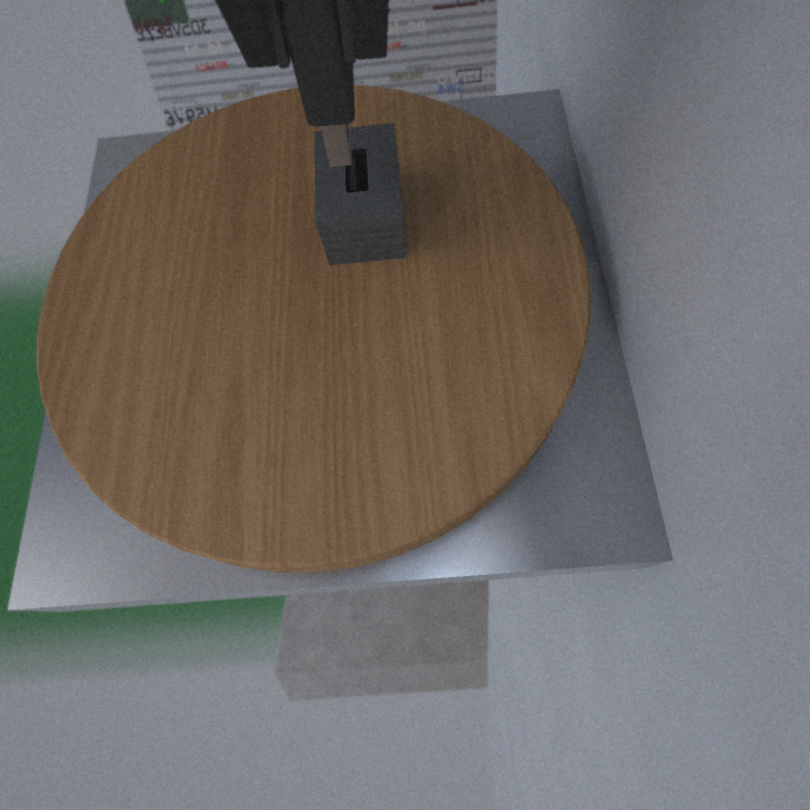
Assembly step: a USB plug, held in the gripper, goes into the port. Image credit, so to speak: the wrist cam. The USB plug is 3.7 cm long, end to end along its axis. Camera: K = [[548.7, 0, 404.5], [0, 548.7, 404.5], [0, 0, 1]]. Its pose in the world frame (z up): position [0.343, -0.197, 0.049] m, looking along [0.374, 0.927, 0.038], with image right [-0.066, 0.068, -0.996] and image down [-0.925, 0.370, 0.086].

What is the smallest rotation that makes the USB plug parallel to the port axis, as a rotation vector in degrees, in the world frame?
[-2, 0, 3]
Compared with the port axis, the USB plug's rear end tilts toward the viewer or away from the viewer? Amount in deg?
3° toward
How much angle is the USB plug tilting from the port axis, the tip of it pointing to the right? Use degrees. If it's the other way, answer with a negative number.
-1
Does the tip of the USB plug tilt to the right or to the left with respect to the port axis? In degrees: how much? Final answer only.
1° left
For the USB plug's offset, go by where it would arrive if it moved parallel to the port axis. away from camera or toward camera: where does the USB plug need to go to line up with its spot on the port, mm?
away from camera, 1.9 mm
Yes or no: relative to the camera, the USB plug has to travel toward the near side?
No
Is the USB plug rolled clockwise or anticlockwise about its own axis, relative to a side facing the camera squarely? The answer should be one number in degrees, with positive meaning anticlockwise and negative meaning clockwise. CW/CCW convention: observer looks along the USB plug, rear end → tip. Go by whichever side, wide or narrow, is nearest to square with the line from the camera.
-8
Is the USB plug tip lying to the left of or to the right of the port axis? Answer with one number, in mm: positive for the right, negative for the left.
-2.2
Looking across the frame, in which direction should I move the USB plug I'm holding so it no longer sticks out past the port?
To the right.
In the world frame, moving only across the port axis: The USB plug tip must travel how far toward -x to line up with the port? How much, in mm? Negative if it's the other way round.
-2.1
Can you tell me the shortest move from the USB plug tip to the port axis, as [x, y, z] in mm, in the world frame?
[2.1, 0.0, -1.9]
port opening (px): (356, 170)
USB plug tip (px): (340, 143)
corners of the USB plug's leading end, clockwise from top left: (329, 122), (350, 120), (352, 166), (330, 167)
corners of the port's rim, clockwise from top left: (344, 150), (366, 148), (368, 190), (345, 193)
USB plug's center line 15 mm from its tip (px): (328, 79)
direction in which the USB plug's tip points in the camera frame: [0.04, 0.32, 0.95]
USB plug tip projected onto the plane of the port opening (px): (348, 178)
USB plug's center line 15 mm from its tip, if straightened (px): (325, 76)
